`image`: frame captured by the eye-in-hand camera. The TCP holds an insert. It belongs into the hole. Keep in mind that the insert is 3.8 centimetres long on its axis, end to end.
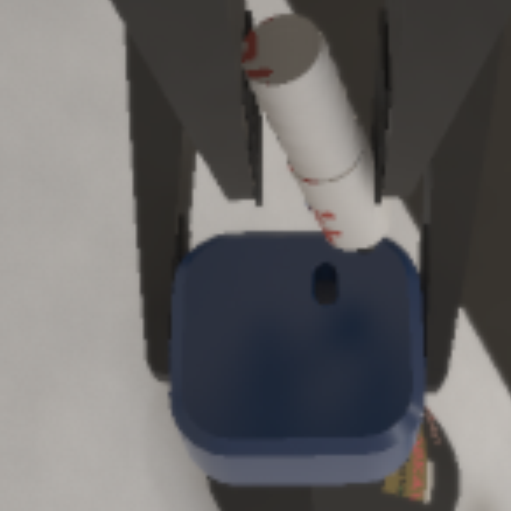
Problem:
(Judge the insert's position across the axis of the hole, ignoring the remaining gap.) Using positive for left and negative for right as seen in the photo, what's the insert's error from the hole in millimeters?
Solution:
-4.6 mm
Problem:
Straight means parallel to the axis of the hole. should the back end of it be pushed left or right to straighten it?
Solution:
right
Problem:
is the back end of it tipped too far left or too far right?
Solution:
left
